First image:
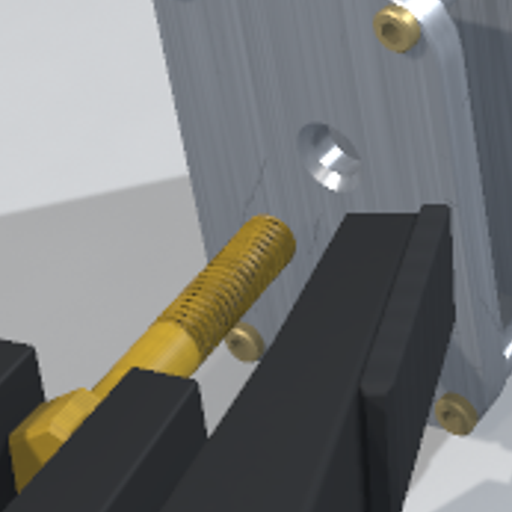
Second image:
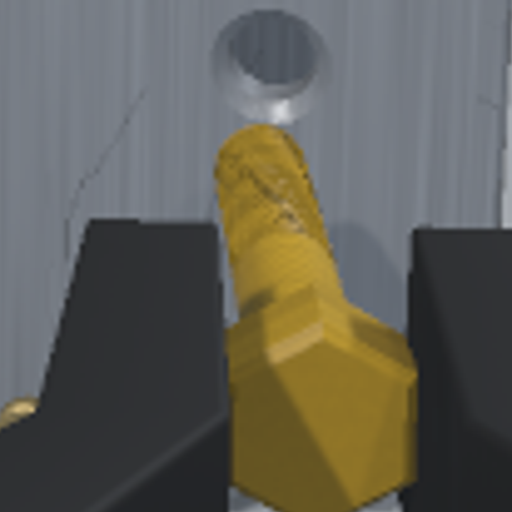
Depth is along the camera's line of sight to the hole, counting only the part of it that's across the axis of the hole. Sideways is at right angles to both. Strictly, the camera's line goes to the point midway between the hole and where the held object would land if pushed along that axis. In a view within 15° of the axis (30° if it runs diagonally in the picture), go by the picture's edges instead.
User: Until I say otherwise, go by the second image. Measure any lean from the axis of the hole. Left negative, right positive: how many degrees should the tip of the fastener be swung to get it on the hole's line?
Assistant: 9°

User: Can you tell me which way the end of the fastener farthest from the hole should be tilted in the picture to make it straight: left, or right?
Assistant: Left

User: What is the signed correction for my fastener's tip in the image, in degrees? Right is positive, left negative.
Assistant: 9°

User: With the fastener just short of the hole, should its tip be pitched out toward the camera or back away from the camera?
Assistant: Out toward the camera

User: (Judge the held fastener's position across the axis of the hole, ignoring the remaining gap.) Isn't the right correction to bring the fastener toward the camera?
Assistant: Yes

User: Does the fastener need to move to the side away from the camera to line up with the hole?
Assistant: No

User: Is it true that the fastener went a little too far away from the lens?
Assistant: Yes

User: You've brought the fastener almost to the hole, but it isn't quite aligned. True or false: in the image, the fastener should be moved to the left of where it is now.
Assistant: True

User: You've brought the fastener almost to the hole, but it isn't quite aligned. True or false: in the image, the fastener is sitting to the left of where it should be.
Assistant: False

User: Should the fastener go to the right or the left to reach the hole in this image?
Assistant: The left
